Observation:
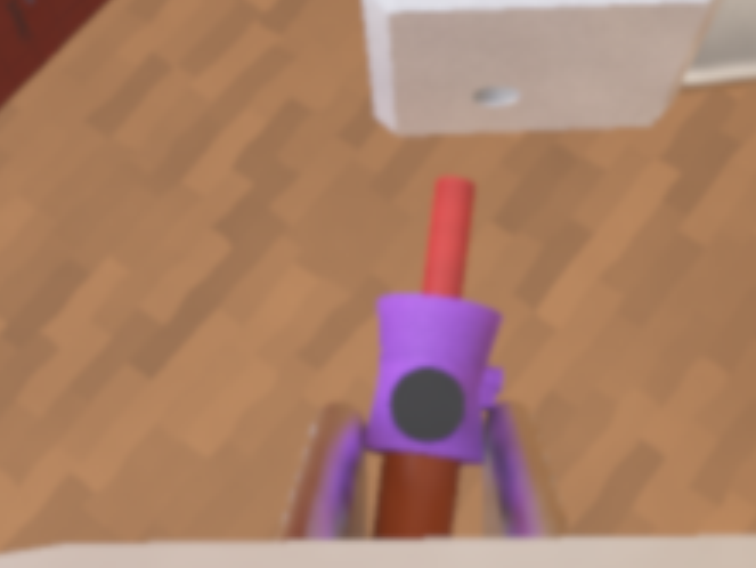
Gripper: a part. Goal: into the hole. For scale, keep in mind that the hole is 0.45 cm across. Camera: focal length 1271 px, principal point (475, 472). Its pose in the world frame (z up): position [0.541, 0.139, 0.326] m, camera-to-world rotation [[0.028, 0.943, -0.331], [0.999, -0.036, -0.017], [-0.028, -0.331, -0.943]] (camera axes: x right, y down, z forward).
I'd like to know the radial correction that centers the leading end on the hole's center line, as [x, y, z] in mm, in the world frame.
[-0.9, 4.3, -3.1]
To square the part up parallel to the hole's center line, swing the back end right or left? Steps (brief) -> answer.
Leading end at (456, 182)
30 mm back along its center line: (417, 492)
If it were straight, that would be at (472, 494)
The difference has a component of 55.3 px left
At about 10.64 px/mm, that's 55.3 / 10.64 = 5.2 mm
Its back end leans asin(5.2 / 30) = 10° that way, so its leading end points right
=> Right
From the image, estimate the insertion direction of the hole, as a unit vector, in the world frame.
[-0.97, -0.02, 0.24]
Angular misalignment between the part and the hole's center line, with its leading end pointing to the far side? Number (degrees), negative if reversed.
-1
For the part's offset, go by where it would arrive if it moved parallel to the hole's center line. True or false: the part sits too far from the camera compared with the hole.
False
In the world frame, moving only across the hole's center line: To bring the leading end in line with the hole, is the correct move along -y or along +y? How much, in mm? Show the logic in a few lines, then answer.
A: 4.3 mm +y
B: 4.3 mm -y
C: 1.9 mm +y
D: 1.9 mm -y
Move right ≈ 4.3 mm, along [-0.02, 1.00, 0.00]
Move to the far side ≈ 3.2 mm, along [-0.24, 0.00, -0.97]
y: 4.3 × 1.0 + 3.2 × 0.0 = 4.3 mm
=> A
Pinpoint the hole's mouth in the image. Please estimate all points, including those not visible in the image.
(495, 96)
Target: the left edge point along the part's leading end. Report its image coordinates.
(435, 180)
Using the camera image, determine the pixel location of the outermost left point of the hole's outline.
(472, 97)
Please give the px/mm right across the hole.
10.1
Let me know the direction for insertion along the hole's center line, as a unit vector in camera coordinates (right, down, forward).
[-0.05, -0.99, 0.10]
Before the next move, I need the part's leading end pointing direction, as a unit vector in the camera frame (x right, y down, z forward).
[0.12, -0.99, 0.07]
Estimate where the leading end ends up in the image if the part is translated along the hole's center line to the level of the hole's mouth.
(451, 85)
